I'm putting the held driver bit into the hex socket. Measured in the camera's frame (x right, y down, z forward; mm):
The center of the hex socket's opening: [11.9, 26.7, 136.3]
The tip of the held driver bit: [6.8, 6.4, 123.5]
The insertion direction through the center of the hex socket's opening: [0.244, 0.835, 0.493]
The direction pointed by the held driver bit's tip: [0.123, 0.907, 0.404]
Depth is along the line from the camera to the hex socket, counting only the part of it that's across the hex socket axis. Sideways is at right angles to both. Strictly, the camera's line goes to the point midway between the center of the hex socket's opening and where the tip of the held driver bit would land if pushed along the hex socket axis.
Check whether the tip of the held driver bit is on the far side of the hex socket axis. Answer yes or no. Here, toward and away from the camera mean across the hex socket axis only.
no

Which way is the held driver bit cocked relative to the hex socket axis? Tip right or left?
left

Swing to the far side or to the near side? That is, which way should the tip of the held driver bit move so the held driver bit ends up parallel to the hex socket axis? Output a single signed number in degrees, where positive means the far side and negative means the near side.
5.8

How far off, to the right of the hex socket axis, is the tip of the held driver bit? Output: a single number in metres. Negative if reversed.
0.001
